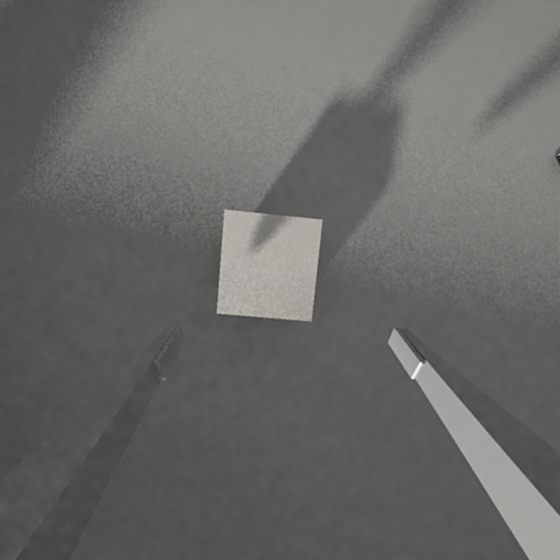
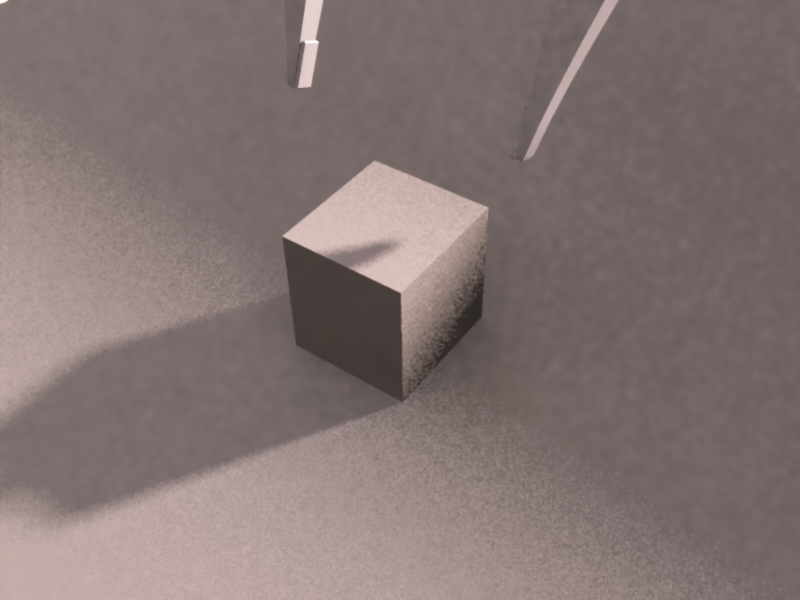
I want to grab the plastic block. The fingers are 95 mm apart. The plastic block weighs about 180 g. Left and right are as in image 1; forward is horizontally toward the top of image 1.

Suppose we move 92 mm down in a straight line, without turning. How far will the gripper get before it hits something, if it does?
About 83 mm
